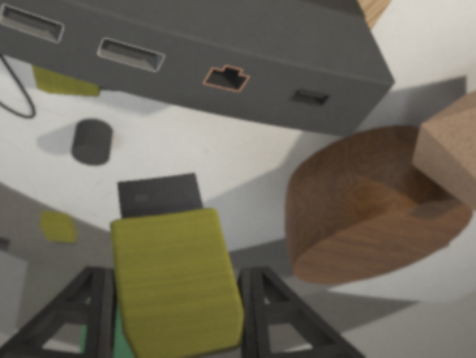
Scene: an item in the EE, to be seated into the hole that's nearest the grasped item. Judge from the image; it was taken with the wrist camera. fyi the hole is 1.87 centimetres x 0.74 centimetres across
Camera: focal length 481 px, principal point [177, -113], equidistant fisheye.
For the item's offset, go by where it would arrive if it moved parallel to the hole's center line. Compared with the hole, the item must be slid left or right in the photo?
Left
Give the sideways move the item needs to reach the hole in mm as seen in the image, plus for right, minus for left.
-9.1 mm
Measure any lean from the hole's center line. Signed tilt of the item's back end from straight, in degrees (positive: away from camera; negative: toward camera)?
+3°
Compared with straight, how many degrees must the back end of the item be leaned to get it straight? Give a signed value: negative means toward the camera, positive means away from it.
-3°
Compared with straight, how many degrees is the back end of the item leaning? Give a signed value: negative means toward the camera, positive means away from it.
+3°
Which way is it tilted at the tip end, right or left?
left
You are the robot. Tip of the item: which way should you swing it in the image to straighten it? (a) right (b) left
a
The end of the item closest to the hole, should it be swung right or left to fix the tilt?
It should be swung right.
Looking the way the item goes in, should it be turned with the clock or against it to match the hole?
With it
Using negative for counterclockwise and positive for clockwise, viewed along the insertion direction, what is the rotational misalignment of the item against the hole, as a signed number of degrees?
-21°
